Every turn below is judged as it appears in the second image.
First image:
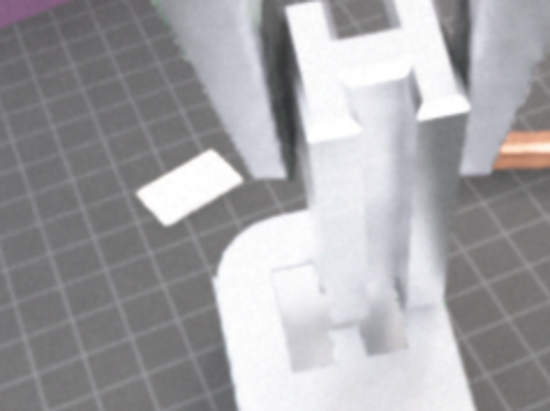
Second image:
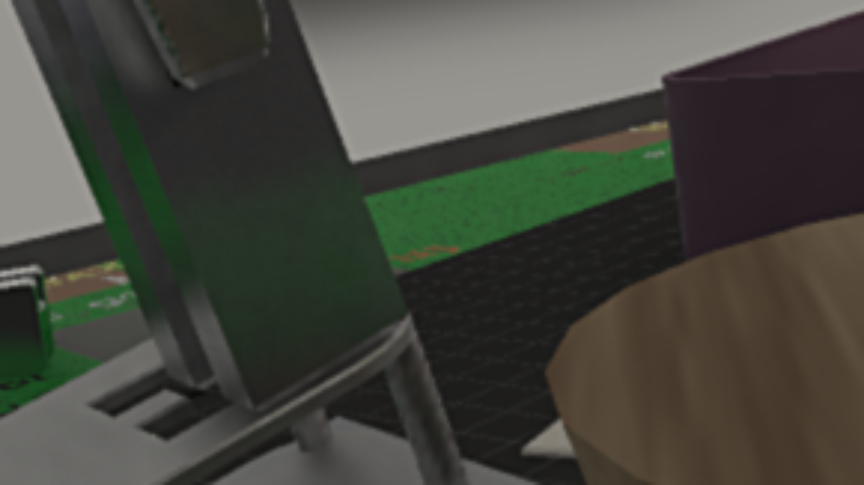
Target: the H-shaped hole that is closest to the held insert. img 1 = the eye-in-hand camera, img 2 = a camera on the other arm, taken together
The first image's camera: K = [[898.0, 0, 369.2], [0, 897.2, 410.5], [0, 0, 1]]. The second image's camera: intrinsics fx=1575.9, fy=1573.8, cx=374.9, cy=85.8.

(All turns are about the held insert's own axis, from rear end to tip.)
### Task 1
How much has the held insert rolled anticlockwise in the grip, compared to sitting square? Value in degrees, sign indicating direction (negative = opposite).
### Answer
+12
